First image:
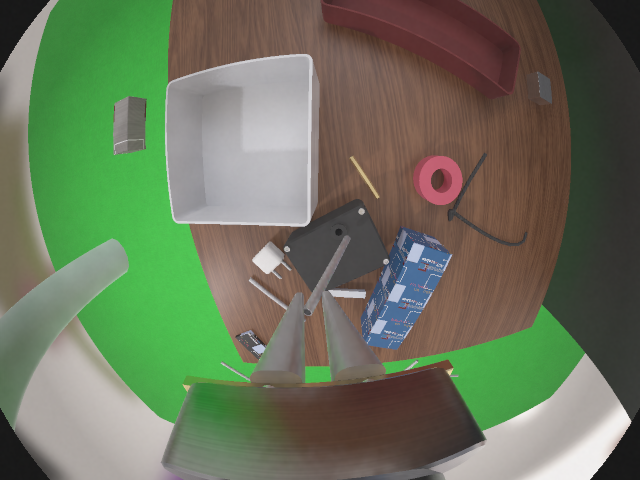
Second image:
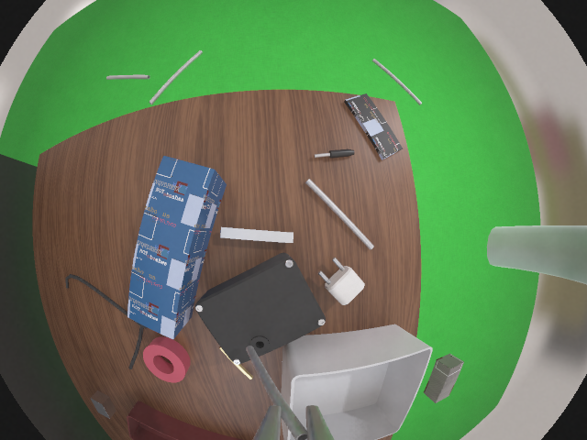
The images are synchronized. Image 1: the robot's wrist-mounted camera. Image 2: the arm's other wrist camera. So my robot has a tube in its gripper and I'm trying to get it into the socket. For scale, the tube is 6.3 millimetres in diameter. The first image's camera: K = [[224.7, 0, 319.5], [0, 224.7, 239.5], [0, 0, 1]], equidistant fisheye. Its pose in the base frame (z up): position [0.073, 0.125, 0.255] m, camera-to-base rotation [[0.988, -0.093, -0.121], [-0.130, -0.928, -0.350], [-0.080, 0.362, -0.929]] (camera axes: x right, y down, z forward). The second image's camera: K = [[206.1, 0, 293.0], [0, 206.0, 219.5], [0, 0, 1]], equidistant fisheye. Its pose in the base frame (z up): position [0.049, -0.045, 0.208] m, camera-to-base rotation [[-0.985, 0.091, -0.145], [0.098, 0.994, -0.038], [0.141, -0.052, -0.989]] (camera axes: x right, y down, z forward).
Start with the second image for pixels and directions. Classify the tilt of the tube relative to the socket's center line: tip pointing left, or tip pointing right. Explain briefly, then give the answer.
Tip at (249, 348)
50 mm back along its center line: (267, 382)
If it were straight, that would be at (246, 389)
The difference has a component of 20.7 px right
At about 1.67 px/mm, that's 20.7 / 1.67 = 12.4 mm
Its back end leans asin(12.4 / 50) = 14° that way, so its tip points left
=> left
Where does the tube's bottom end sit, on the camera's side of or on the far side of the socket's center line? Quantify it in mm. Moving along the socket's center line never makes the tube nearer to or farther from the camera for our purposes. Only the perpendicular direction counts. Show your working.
The second image: tip at (249, 348), socket at (259, 344)
The first image: tip at (347, 238), socket at (338, 232)
Let g be the gap along the axis, d the offset away from the second image's camera, and s the offset to the right in the second image
s ≈ -8.2 mm
In the second image it looks 4.0 mm out along the axis: 0.52 g + 0.85 d + 0.04 s = 4.0
In the first image it looks 5.7 mm out along the axis: 0.33 g - 0.94 d - 0.09 s = 5.7
Solving: g = 10.8 mm, d = -1.5 mm
=> 1.5 mm to the camera's side
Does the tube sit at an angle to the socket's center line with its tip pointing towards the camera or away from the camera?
away
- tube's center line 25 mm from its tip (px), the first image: (340, 251)
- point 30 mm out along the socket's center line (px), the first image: (338, 243)
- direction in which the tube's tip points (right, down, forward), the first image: [0.33, -0.44, 0.84]
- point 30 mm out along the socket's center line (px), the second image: (259, 364)
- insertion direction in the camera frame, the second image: [-0.14, 0.05, 0.99]
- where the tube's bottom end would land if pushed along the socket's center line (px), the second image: (250, 342)
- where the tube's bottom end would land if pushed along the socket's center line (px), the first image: (346, 234)
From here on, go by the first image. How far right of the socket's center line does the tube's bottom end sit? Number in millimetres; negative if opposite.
7.9
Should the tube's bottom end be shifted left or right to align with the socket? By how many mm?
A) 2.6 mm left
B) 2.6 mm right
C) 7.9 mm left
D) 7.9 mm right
C
